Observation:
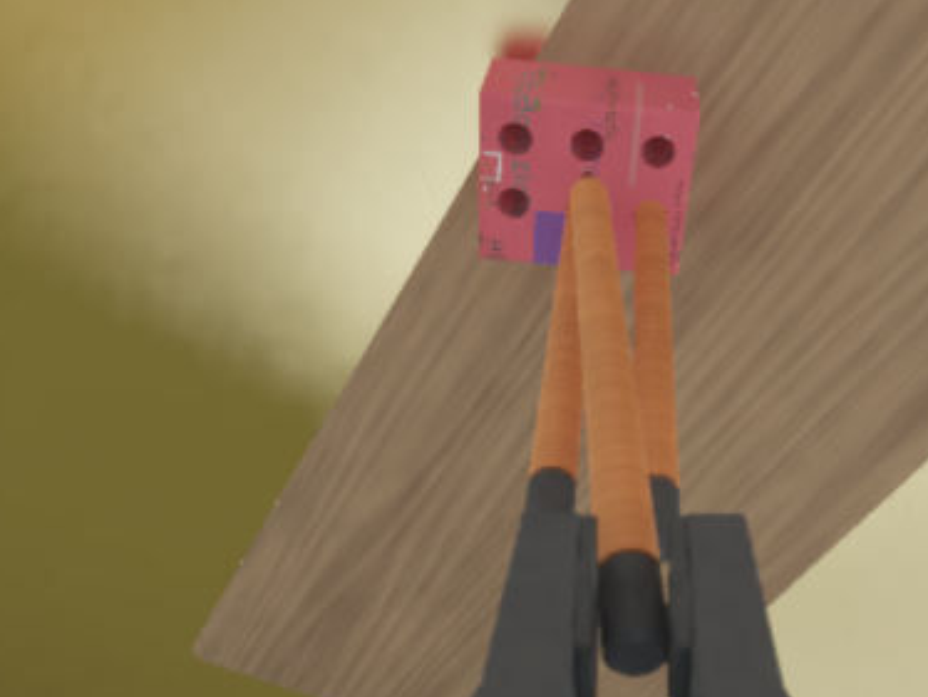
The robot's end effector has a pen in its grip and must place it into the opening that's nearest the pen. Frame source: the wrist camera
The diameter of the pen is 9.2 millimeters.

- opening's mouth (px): (587, 145)
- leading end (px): (586, 170)
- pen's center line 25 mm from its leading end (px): (591, 215)
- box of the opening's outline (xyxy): [569, 129, 604, 161]
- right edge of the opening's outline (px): (604, 147)
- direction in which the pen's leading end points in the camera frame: [-0.10, -0.56, 0.82]
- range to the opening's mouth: 26.4 cm
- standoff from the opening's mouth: 18.5 mm
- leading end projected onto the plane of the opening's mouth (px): (589, 140)
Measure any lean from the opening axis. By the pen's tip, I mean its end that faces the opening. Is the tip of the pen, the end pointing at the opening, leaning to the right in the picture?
No
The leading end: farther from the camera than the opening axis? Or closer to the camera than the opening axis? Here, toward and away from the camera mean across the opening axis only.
closer
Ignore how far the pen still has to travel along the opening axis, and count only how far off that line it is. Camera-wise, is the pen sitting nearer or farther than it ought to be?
nearer
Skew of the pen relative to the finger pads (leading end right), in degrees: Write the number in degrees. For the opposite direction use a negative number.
-5
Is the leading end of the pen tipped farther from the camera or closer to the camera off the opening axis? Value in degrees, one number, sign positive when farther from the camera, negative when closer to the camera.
1
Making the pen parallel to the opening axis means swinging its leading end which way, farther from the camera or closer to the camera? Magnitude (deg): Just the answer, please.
1° closer
